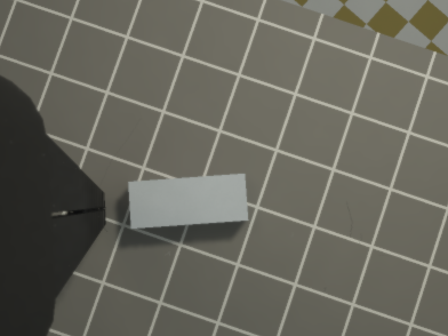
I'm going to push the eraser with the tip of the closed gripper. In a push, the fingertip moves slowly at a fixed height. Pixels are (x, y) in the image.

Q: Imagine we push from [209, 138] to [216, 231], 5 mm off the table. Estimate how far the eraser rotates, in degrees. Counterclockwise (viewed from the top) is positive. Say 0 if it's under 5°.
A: -55
